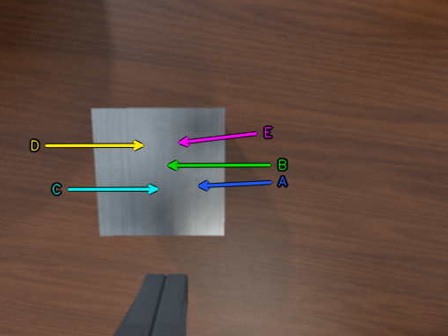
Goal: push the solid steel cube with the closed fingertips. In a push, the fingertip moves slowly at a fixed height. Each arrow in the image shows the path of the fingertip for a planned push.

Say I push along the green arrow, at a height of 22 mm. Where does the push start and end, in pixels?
From (269, 165) to (169, 165)

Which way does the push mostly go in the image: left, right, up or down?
left

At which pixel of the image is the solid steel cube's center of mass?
(168, 165)

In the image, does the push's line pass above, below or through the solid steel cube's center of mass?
Through it

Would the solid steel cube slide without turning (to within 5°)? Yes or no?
Yes
